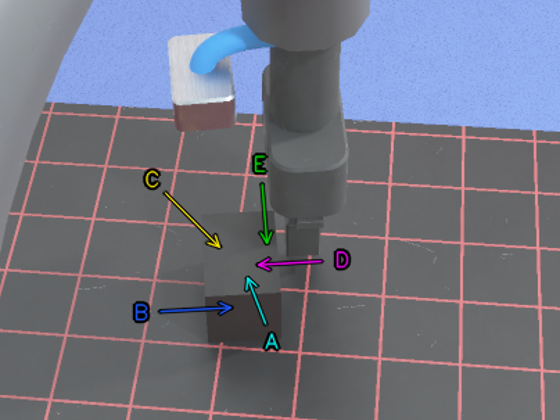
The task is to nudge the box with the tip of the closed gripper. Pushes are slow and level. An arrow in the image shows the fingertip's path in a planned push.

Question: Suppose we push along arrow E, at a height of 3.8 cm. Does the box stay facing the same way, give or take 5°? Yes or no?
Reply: No
